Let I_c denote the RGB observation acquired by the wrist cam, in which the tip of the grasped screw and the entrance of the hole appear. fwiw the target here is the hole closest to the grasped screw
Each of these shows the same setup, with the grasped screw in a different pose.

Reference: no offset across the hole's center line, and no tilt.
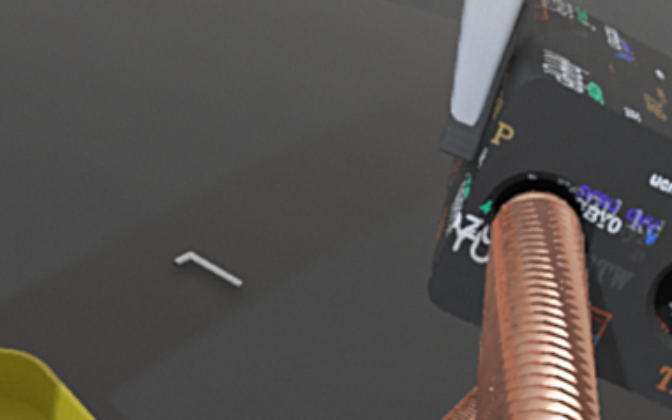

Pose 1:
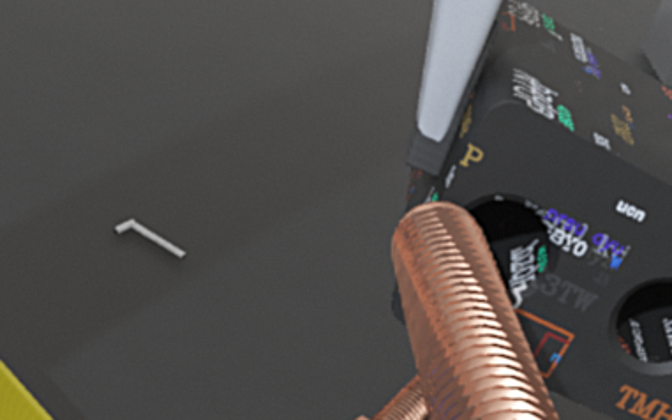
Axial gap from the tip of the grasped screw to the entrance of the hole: 3.0 mm

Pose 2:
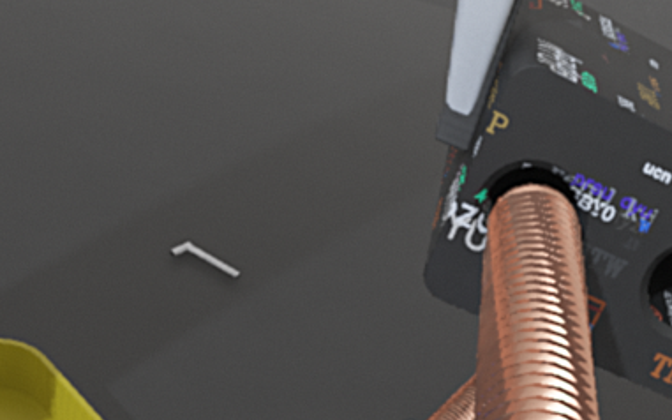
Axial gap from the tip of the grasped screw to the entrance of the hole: 7.6 mm

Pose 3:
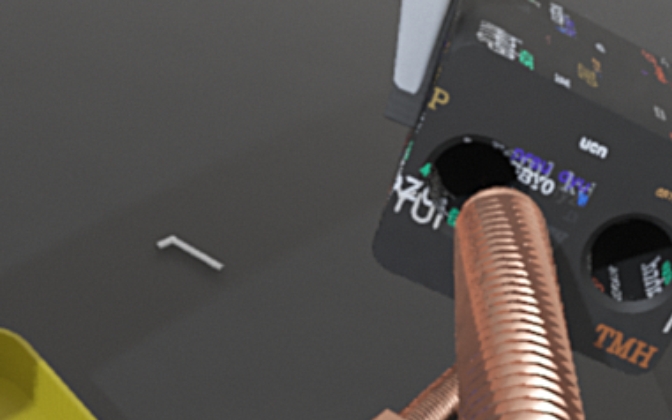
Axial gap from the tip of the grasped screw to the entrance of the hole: 21.4 mm

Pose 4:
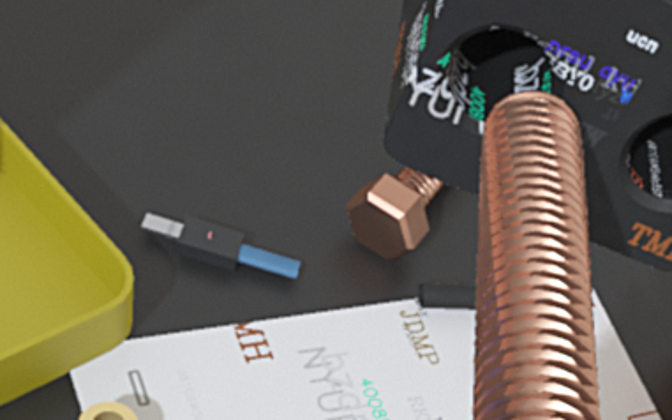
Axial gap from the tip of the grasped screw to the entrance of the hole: 5.6 mm

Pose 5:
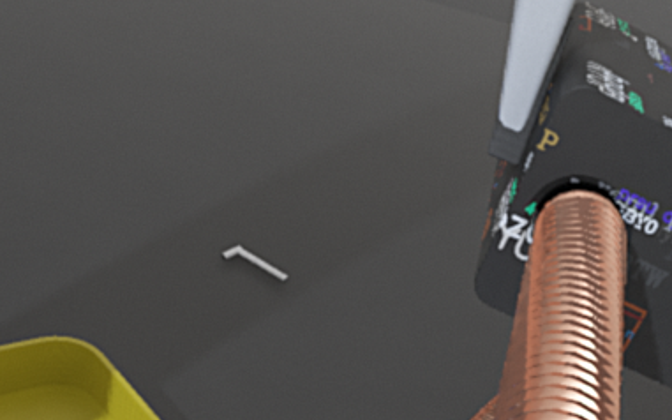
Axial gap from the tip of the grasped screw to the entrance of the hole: 18.1 mm

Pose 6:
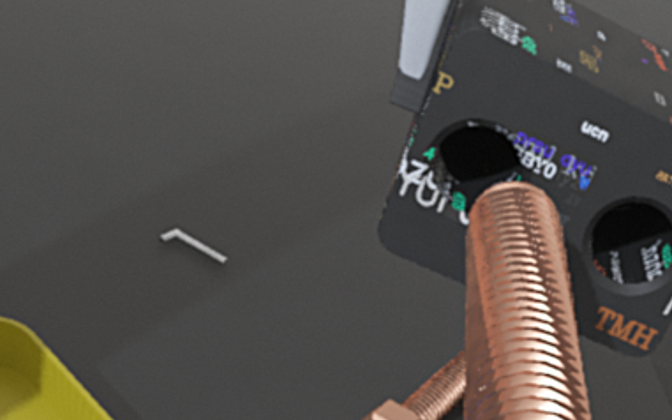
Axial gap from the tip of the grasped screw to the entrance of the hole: 28.1 mm

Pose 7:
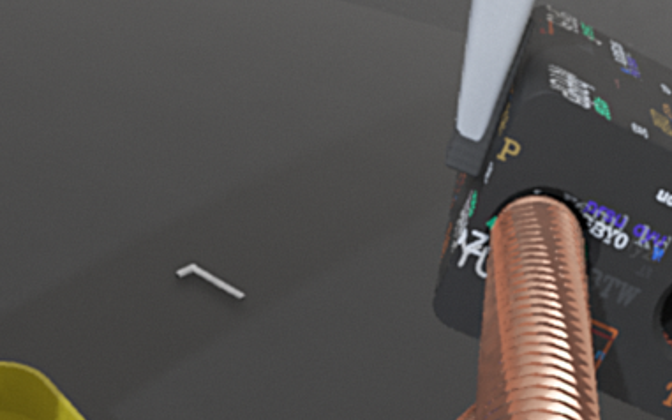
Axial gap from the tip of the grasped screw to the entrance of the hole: 0.6 mm
